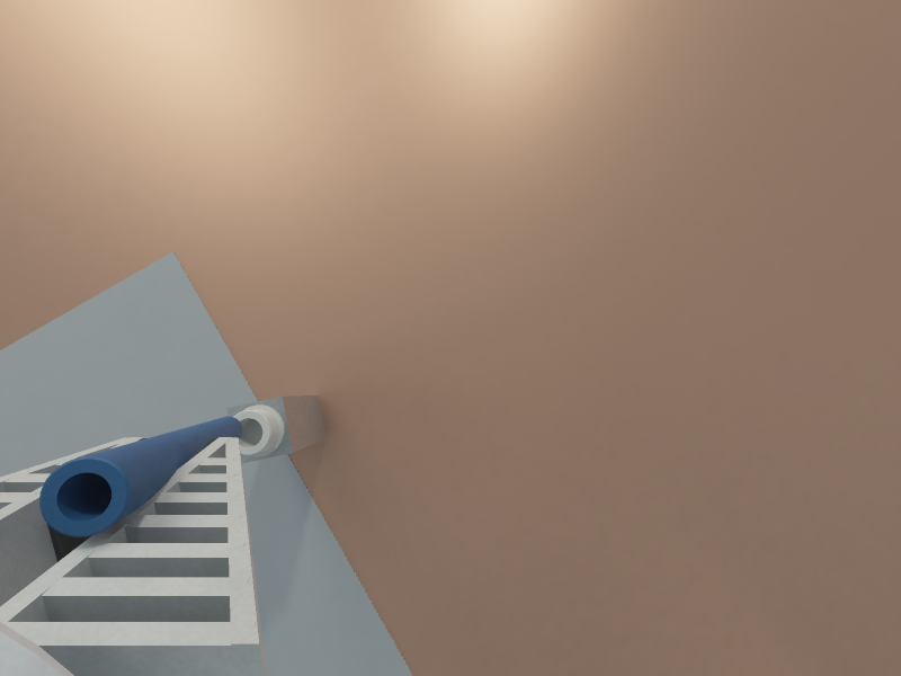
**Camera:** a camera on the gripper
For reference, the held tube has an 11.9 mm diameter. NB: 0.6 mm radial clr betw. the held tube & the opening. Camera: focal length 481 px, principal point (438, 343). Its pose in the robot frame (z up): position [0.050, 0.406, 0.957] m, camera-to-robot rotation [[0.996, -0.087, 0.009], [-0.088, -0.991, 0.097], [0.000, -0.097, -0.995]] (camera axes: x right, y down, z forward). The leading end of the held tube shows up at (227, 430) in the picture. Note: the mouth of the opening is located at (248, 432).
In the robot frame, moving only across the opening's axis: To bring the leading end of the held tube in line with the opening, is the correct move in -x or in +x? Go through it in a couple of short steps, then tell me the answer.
Move down in the image ≈ 2.8 mm, along [0.11, -0.99, 0.00]
Move away from the camera ≈ -2.7 mm, along [-0.99, -0.11, 0.00]
x: 2.8 × 0.11 + -2.7 × -0.99 = 3.0 mm
Answer: +x
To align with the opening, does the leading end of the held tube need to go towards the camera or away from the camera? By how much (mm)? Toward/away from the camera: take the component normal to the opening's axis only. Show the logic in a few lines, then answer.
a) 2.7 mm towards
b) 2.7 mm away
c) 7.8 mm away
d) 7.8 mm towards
Leading end at (227, 430), opening at (248, 432)
Gap along the axis ≈ 13.9 mm
Pushed straight in, it lands at (241, 428)
Its miss has a component of 6.1 px away from the camera
Scale that way ≈ 2.25 px/mm
Offset = 6.1 / 2.25 = 2.7 mm
Answer: a
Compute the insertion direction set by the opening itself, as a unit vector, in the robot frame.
[0.00, 0.00, -1.00]
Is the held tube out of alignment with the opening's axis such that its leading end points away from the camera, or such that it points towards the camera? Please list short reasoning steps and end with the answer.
If it were straight, the held tube would be seen about 24° from end-on
It's seen about 9° from end-on
Its rear end leans 24 - 9 = 15° towards the camera, so its leading end points away from the camera
Answer: away
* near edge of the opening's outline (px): (262, 429)
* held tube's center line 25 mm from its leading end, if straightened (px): (198, 436)
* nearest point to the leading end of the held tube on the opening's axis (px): (235, 435)
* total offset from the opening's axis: 3.9 mm
